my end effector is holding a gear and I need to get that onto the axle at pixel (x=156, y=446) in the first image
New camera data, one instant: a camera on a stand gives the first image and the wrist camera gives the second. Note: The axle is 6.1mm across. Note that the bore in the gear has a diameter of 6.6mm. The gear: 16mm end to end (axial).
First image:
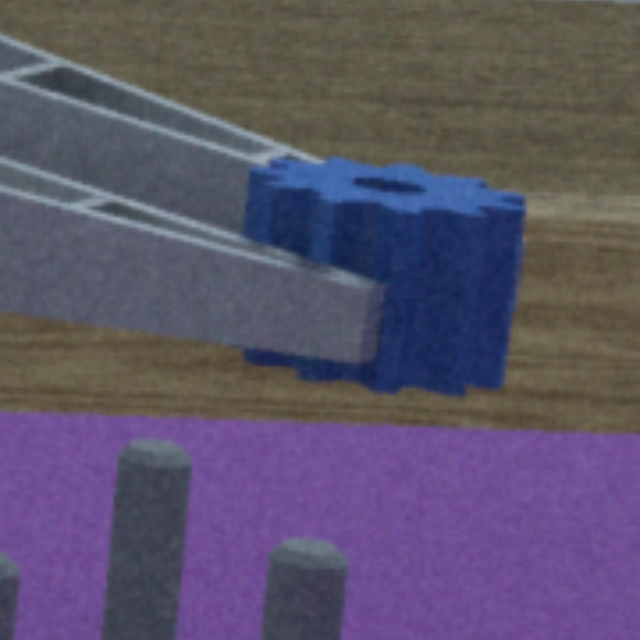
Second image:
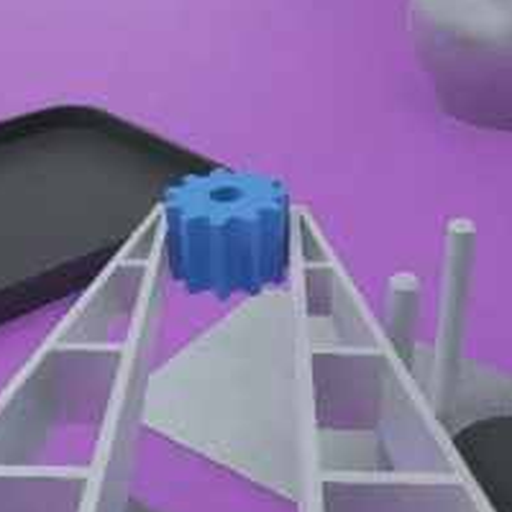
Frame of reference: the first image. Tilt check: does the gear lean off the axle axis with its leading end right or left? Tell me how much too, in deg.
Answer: 1 deg left

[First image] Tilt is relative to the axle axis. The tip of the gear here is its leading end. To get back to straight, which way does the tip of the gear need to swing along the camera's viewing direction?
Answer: Away from the camera

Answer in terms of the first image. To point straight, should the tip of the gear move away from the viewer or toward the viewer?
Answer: away

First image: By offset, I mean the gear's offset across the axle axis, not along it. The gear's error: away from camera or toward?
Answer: Away from the camera.

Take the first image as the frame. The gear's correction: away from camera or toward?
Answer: Toward the camera.
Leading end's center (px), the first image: (366, 362)
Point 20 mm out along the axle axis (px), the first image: (179, 211)
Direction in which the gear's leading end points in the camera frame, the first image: [-0.08, 0.98, 0.17]
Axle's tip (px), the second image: (404, 278)
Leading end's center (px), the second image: (230, 266)
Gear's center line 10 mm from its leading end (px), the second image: (227, 221)
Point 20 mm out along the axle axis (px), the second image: (412, 186)
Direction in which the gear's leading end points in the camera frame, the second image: [0.04, 0.91, 0.41]
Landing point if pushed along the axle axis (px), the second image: (230, 273)
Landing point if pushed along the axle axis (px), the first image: (365, 380)

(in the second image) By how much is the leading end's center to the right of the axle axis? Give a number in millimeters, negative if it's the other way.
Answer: -34.2

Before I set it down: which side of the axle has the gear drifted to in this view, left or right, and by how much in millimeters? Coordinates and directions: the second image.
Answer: Left, 34.2 millimeters
